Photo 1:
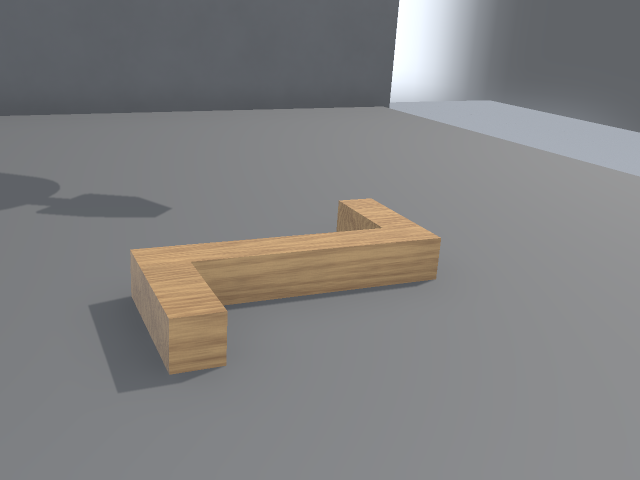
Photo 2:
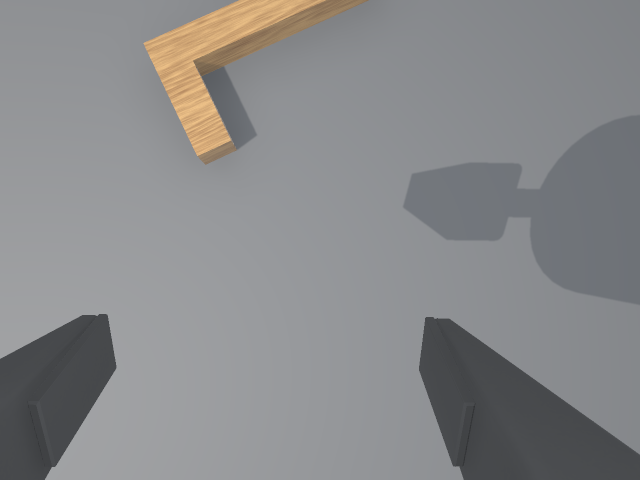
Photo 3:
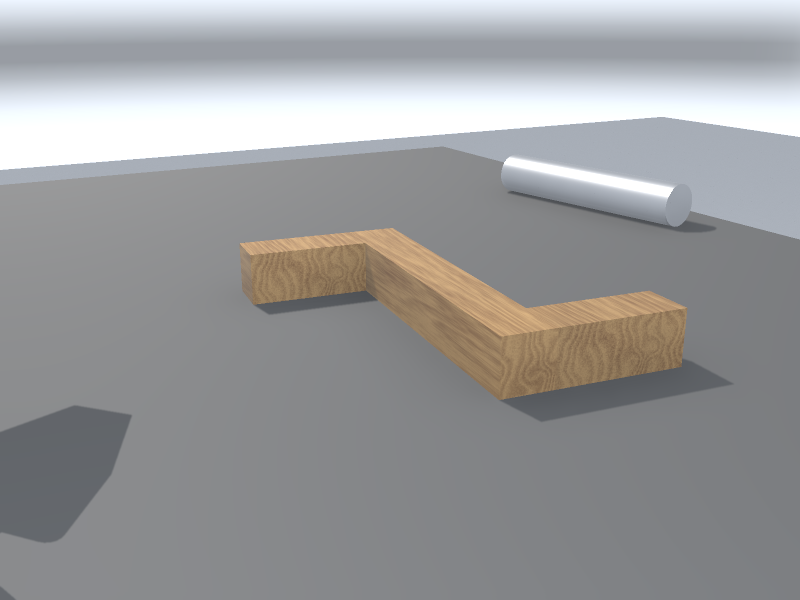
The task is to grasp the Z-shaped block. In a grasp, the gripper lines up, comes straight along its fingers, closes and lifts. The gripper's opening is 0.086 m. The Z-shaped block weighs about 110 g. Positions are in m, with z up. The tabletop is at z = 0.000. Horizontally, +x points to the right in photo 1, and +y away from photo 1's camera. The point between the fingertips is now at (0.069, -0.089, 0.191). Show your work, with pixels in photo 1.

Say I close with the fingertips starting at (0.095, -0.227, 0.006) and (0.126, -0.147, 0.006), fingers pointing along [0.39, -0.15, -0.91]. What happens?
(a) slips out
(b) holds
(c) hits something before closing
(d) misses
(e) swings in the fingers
Open fingertips: (321, 243) and (364, 210)
Their height above the table: 0.006 m
Way in: clear.
The fingers overlap it by 0.018 m from their tips.
They meet a corner or a slope.
That's too steep for friction to hold.
Answer: a
